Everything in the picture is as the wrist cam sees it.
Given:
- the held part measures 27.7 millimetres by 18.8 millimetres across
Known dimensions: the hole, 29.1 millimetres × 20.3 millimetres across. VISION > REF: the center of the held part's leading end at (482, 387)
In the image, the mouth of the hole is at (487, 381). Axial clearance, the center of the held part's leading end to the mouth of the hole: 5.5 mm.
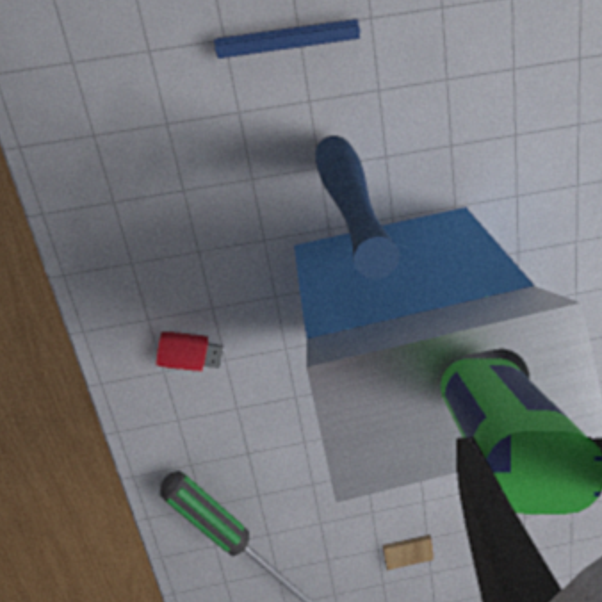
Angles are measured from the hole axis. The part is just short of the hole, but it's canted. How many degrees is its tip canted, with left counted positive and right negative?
-3.1°
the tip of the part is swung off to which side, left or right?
right
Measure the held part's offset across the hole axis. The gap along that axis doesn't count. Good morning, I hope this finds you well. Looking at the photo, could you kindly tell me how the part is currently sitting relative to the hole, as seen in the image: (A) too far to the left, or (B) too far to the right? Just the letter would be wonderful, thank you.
A
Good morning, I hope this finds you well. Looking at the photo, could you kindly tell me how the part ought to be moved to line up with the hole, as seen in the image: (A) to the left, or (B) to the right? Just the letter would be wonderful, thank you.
B
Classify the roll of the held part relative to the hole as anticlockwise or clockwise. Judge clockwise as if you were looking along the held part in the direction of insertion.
Clockwise
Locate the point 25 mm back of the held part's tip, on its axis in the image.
(503, 415)
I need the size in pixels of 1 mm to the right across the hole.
2.9
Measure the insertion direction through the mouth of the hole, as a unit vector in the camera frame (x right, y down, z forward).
[-0.05, 0.01, 1.00]
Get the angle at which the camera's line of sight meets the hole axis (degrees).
23.0
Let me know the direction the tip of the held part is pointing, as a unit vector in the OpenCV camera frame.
[0.00, 0.00, 1.00]
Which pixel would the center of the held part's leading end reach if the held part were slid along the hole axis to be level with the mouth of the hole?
(478, 382)
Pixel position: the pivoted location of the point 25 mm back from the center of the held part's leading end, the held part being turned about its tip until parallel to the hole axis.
(508, 414)
